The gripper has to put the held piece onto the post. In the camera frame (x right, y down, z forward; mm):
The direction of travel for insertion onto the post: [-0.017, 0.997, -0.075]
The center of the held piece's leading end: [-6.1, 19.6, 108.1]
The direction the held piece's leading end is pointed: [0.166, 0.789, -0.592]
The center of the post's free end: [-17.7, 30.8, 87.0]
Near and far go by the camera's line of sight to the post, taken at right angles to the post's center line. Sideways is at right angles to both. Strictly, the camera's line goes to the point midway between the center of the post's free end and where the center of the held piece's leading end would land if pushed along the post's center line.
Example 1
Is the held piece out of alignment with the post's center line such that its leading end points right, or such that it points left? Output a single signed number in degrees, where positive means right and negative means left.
6.7
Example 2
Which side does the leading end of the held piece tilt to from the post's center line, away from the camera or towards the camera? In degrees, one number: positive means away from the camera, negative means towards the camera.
-33.5
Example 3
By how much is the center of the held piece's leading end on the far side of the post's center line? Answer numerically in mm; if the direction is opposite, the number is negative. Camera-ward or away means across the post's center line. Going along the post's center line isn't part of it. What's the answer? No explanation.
19
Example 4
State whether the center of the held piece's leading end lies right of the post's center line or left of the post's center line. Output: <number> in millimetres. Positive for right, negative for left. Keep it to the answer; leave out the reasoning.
14
